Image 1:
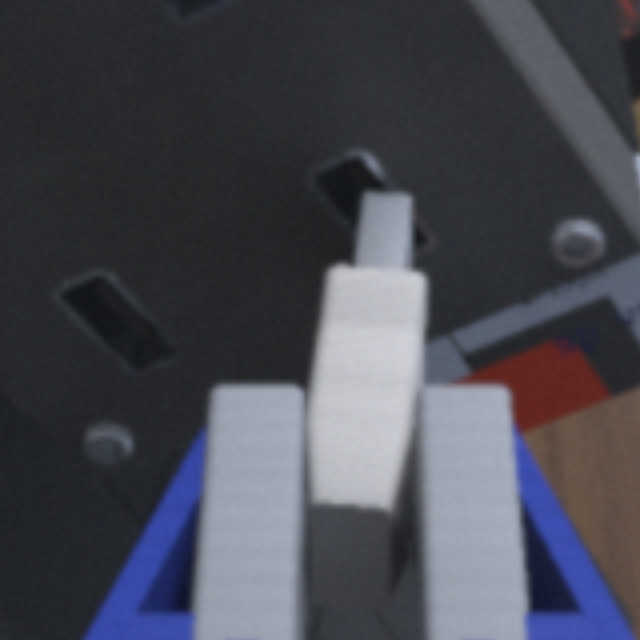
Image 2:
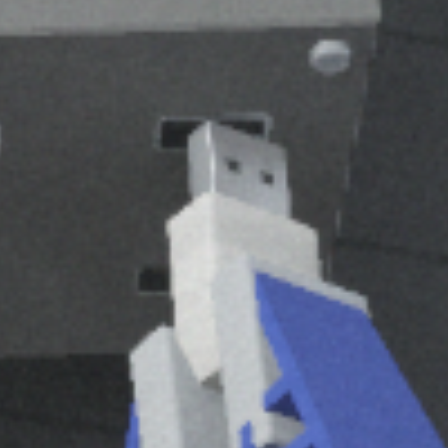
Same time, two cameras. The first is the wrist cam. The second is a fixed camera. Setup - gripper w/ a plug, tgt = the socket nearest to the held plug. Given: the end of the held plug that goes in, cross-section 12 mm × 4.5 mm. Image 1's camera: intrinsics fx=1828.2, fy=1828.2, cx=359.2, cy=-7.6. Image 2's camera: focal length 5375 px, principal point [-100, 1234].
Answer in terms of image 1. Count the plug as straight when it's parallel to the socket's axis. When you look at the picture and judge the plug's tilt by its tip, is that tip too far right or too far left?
The tip is too far right.
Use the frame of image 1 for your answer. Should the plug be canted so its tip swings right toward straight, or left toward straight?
Left
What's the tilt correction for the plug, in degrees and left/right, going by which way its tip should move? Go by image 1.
5° left
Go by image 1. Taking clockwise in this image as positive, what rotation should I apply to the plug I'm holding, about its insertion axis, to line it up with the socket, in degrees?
-31°
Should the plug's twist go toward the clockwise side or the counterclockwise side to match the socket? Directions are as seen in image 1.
counterclockwise
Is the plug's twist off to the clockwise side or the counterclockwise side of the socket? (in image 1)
clockwise
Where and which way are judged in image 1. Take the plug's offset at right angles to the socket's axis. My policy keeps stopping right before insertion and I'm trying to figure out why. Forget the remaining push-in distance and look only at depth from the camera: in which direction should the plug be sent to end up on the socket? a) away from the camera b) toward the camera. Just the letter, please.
b
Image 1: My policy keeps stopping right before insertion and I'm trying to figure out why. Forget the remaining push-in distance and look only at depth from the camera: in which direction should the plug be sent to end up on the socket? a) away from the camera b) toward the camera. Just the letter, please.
b
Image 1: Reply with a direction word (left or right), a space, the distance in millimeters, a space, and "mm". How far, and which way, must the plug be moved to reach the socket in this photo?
left 1.4 mm
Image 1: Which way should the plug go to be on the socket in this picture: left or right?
left
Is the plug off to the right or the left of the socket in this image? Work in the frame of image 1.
The right
